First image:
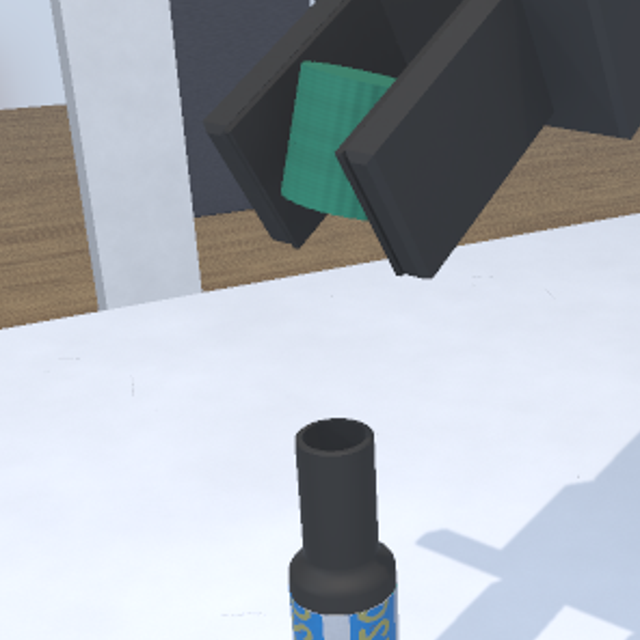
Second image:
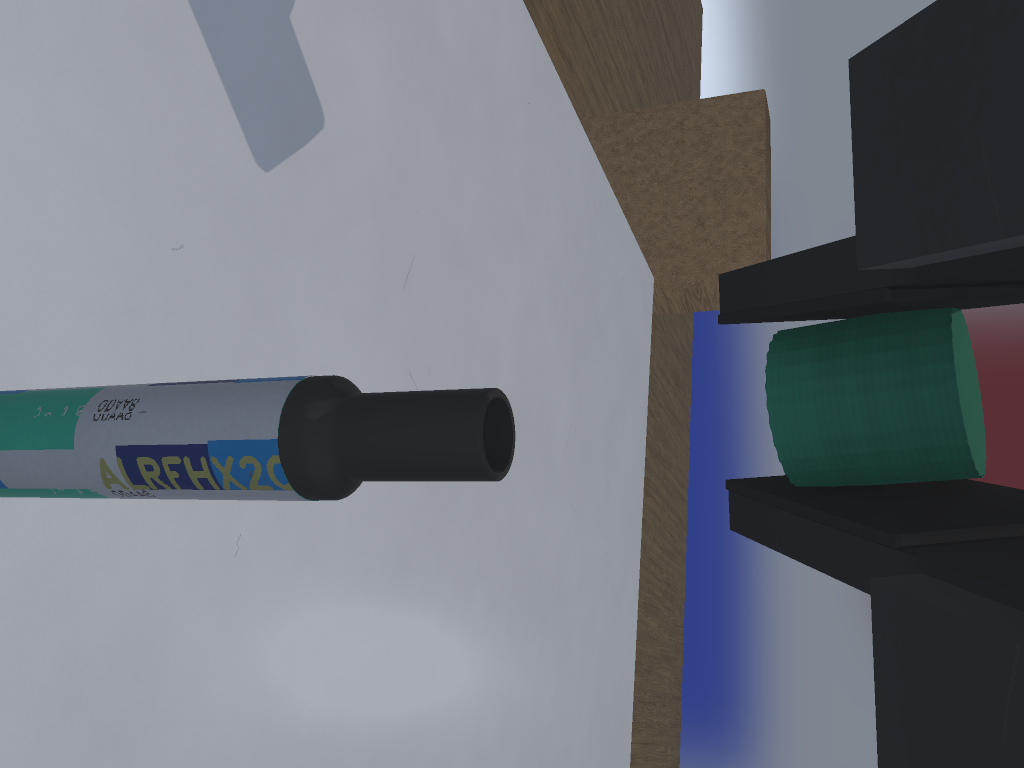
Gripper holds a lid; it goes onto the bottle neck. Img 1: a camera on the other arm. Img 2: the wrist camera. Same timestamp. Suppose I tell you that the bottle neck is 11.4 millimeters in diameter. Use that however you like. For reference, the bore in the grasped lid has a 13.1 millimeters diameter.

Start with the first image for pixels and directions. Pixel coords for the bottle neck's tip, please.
(334, 435)

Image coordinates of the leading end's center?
(345, 204)

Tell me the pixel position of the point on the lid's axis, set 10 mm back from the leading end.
(358, 129)

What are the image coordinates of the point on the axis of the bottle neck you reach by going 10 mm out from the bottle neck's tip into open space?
(330, 373)

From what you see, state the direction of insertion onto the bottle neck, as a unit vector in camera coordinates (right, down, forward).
[-0.03, 0.90, 0.44]

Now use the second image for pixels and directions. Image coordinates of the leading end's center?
(792, 409)

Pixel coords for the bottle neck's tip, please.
(498, 434)

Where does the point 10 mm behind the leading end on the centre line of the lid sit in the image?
(894, 397)

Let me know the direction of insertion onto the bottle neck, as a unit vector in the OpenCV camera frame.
[-0.93, 0.04, 0.36]

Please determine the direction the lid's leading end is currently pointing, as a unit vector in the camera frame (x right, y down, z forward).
[-0.82, 0.13, 0.55]

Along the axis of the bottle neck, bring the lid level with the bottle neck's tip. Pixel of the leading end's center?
(490, 417)

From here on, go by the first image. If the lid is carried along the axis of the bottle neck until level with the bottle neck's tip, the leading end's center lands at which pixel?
(356, 433)

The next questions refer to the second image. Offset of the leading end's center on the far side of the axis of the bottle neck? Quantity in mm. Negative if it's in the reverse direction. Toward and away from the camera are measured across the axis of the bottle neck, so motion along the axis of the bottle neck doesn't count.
-2.4

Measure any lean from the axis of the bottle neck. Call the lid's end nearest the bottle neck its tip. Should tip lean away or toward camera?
toward

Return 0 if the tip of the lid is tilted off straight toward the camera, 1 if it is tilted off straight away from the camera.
1

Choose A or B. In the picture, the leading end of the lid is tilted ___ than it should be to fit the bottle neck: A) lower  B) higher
A

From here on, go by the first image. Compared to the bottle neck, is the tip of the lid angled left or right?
Left.

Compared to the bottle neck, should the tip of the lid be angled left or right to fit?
Right.
